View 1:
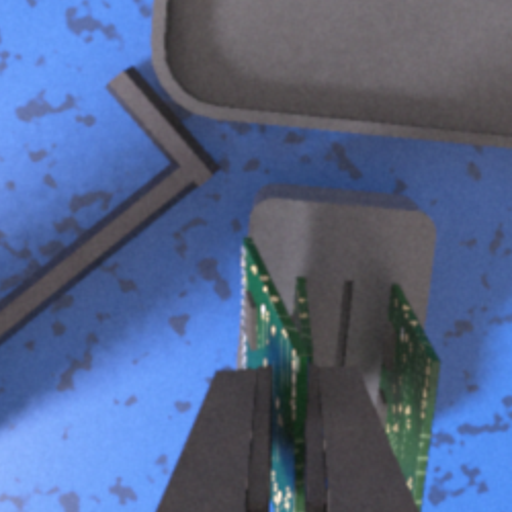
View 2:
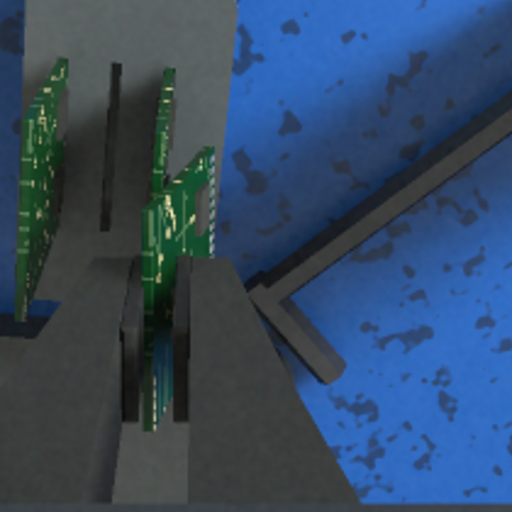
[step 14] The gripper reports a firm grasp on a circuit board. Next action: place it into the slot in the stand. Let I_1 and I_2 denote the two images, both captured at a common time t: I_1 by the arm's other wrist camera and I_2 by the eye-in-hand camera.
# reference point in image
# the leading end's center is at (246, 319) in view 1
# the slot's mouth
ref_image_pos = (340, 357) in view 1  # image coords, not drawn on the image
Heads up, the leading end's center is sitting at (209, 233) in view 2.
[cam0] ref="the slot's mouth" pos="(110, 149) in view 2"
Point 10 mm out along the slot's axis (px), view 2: (105, 166)
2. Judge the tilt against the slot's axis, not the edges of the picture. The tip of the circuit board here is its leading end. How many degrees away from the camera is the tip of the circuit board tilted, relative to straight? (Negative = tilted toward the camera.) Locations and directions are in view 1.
-6.3°
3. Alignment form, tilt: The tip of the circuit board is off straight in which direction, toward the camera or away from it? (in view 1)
The tip is off straight by 6.3° toward the camera.
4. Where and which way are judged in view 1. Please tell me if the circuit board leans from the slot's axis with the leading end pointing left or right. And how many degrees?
10.2° left
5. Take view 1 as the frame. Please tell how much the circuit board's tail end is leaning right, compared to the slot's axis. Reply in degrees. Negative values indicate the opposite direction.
+10.2
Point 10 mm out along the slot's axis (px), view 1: (344, 377)
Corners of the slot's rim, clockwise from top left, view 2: (111, 62), (122, 63), (110, 232), (99, 231)
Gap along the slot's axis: 11 mm
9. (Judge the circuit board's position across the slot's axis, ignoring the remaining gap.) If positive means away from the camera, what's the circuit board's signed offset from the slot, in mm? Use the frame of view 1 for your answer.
-13 mm
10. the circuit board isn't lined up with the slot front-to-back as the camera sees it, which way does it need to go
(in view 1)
back, away from the camera
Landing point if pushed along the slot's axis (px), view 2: (209, 212)
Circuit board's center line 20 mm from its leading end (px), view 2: (187, 266)
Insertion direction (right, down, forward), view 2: [0.01, -0.34, 0.94]
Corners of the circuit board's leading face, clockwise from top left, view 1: (242, 236), (251, 235), (251, 397), (242, 398)
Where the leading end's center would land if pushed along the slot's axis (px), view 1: (249, 301)
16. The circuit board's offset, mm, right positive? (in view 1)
-17 mm
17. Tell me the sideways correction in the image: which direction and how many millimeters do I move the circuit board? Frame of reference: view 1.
Right, 17 mm
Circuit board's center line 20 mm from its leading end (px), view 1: (264, 370)
